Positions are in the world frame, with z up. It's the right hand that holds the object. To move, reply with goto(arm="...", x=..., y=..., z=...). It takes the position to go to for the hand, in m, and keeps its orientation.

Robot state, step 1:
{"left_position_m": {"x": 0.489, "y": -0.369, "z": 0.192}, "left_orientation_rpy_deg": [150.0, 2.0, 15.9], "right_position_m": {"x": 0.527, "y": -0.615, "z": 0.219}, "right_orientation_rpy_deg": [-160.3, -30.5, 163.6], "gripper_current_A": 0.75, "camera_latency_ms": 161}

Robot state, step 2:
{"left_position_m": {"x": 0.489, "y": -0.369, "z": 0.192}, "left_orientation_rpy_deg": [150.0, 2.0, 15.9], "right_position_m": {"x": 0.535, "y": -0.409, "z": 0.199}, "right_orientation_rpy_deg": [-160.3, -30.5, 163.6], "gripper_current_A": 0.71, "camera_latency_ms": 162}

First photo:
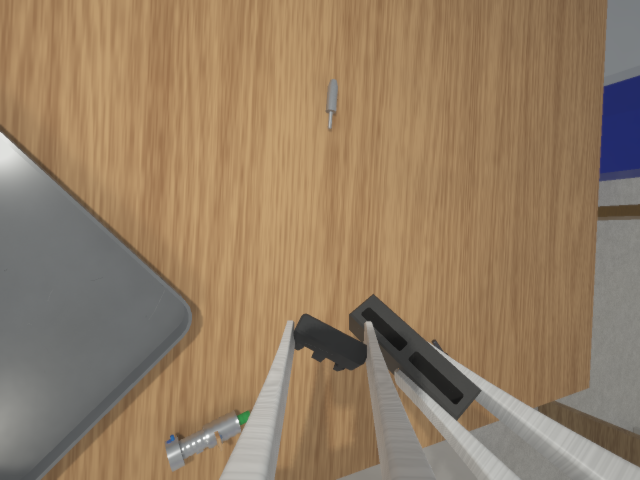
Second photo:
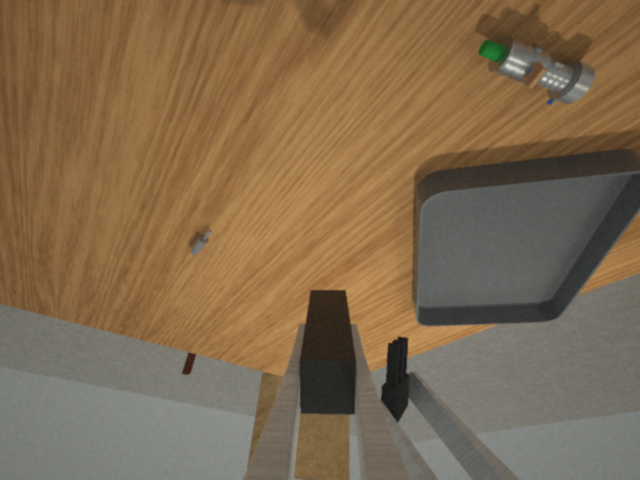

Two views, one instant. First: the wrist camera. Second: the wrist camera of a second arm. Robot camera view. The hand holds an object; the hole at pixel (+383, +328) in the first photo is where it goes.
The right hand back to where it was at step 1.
goto(arm="right", x=0.527, y=-0.615, z=0.219)
